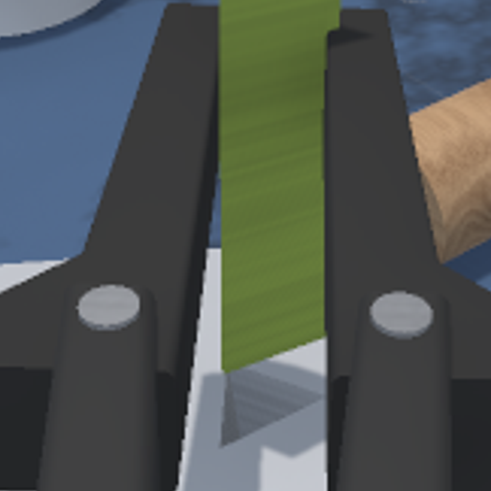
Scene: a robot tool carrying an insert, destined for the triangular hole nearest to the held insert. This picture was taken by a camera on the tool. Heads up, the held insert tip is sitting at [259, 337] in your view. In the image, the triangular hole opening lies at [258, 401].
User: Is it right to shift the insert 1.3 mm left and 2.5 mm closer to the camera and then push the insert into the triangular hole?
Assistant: No. Tilt the insert's upper end 7° left, pivoting on its bottom. Then make that move, and slide it straight in.
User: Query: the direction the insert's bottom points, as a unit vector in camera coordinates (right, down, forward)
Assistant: [-0.03, 0.88, 0.48]
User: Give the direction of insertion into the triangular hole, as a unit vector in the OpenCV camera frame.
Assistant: [0.10, 0.87, 0.48]
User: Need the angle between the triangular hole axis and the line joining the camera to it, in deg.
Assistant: 47°
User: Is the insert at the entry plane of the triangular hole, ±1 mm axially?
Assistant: No
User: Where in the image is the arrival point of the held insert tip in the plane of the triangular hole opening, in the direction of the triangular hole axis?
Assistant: [266, 386]
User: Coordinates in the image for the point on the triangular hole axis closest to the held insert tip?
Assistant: [250, 352]
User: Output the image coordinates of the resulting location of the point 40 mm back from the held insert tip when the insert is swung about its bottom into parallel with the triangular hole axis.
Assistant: [218, 68]
